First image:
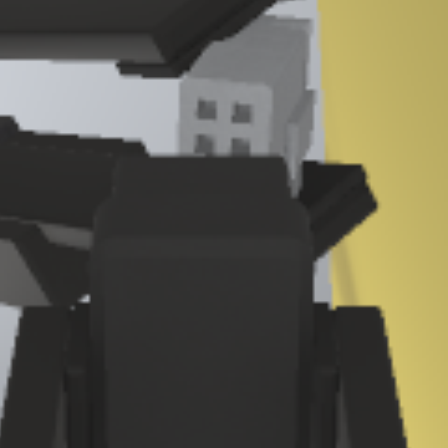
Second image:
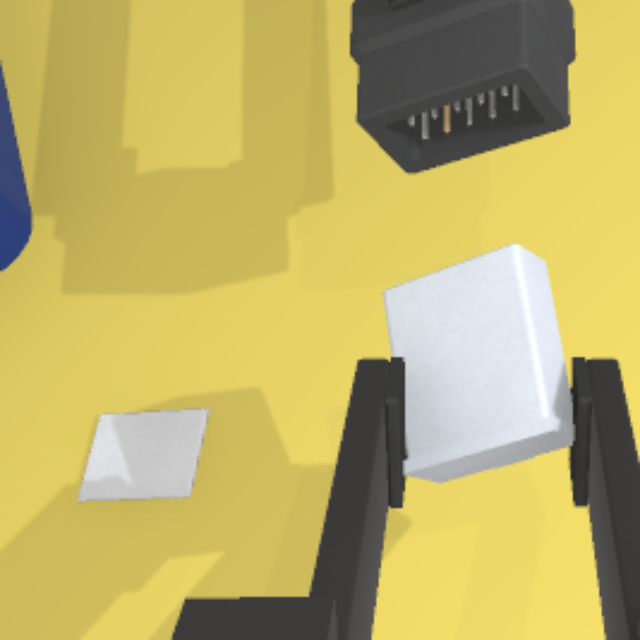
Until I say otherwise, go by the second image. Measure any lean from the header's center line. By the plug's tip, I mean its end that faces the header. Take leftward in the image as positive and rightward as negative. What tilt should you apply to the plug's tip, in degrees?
-9°

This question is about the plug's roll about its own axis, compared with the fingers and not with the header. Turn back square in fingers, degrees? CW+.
+28°

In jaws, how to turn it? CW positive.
+28°

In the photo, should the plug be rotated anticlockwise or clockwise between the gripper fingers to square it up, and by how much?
It should be rotated 28° clockwise between the fingers.

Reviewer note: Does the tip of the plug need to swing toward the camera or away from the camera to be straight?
The tip needs to swing 8° away from the camera.

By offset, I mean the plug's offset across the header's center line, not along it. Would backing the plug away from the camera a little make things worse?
Yes

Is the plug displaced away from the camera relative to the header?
Yes

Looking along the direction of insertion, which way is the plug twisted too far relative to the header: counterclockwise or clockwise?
counterclockwise

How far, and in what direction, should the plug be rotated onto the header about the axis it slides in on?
2 degrees clockwise
